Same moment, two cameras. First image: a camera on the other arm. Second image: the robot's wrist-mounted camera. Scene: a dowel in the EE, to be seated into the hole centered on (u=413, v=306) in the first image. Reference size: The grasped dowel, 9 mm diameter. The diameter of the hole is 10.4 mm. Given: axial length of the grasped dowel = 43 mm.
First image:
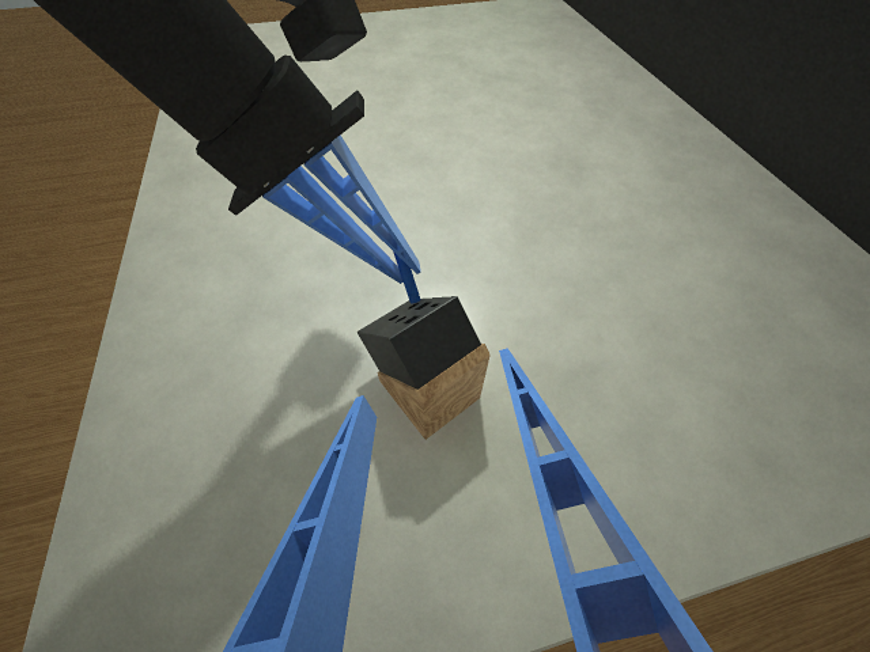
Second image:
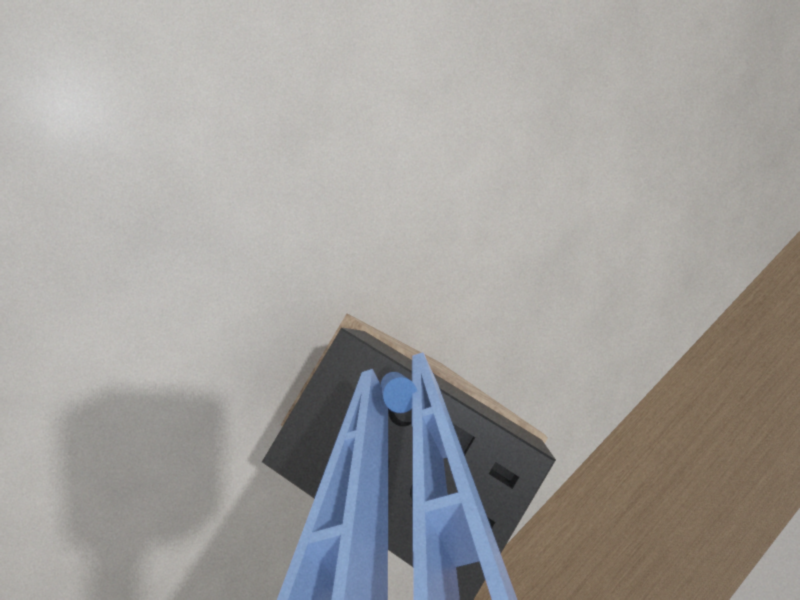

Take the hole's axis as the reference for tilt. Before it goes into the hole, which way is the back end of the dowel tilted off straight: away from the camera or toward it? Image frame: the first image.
The back end is tilted 7° toward the camera.
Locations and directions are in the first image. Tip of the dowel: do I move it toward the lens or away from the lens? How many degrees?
Toward the lens, 7°
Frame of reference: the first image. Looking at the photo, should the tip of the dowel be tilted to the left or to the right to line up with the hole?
To the right.
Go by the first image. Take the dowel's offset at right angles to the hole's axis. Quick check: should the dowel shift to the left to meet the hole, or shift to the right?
It should shift to the left.
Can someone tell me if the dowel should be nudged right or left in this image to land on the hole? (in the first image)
It should be nudged left.
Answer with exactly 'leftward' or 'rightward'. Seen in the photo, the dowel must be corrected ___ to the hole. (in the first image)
leftward
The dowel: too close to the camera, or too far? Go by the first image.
Too far
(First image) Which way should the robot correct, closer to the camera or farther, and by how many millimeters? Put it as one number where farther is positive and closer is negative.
-9 mm
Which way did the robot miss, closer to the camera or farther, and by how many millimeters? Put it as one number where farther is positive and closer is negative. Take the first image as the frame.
+9 mm
